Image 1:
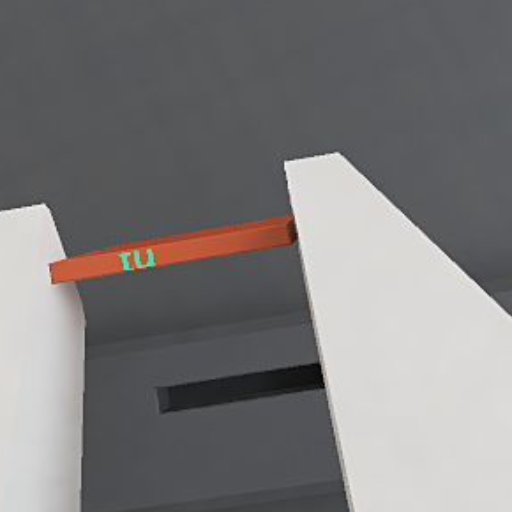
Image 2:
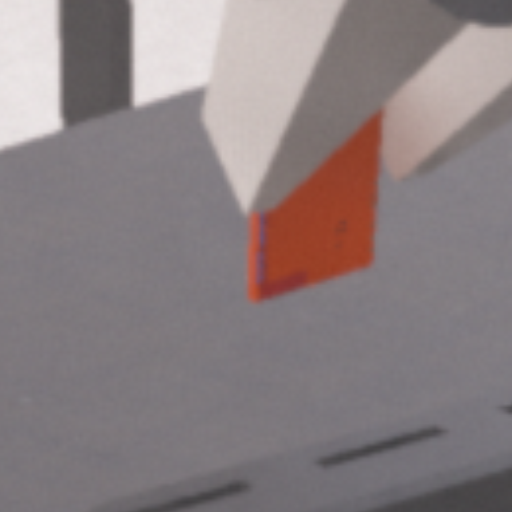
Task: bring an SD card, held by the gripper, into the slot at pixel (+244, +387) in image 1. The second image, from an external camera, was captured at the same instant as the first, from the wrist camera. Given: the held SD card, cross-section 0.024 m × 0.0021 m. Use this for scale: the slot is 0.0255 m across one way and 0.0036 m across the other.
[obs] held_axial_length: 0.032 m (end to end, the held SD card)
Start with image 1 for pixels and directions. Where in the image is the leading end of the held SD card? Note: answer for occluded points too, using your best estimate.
(209,237)
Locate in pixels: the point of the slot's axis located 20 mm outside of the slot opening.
(235,397)
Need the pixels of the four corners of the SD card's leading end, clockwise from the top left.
(117,244), (302,213), (305,230), (120,261)
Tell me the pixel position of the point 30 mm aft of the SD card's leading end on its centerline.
(170,253)
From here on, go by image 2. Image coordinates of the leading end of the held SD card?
(310,282)
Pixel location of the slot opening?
(380,446)
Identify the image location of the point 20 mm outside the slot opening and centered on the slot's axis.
(386,326)
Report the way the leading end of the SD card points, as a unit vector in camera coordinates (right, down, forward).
[0.02, 0.78, 0.63]
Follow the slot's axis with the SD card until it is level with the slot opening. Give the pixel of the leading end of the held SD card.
(306,409)
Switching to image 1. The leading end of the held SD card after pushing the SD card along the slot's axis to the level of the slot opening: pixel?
(222,249)
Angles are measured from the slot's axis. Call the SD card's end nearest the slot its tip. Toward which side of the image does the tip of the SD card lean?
Right
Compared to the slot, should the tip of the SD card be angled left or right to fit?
Left.
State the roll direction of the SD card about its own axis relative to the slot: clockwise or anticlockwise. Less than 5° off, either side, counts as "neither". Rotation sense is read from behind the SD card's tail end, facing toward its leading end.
neither
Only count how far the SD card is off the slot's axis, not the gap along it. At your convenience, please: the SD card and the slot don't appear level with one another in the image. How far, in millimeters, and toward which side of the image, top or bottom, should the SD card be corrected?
Toward the bottom, 19.7 mm
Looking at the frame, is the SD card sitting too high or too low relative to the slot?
Too high
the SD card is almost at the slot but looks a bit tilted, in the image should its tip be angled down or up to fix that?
its tip should be angled down.
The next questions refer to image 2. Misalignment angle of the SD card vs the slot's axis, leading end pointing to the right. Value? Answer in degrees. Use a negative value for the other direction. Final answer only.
-1.3
